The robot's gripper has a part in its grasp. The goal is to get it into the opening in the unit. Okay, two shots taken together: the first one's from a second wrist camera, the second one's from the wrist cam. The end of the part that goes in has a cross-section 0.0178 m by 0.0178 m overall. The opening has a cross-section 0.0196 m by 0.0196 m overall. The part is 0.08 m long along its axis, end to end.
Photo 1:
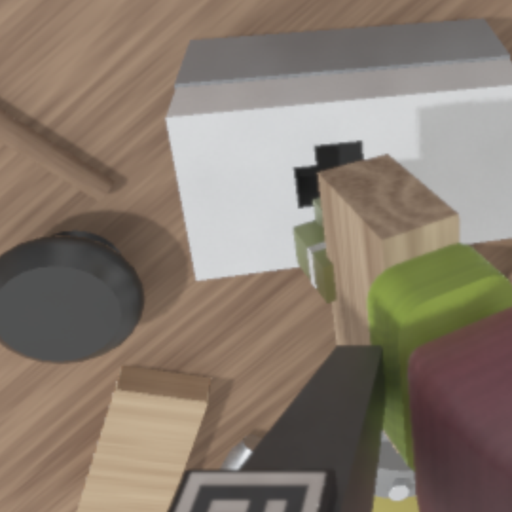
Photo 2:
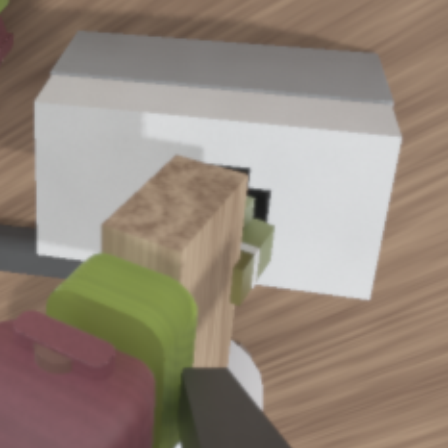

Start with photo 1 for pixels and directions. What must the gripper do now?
Tilt the part's rear end 20 degrees to the left, pivoting on its tip. Shift the part 3 mm to the right and 3 mm nearer to the camera. Then slide it straight in.

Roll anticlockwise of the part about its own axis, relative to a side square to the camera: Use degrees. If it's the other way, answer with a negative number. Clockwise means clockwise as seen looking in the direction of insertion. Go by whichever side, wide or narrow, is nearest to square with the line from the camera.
-28
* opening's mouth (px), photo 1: [341, 182]
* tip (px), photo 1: [334, 230]
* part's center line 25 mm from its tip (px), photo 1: [387, 291]
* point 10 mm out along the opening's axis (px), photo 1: [344, 206]
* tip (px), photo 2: [232, 228]
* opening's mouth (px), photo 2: [222, 205]
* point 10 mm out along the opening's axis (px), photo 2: [219, 229]
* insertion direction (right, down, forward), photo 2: [0.23, -0.42, 0.88]
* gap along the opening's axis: 14 mm
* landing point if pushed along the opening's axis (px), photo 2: [235, 194]
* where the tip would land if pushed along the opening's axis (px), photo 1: [331, 196]
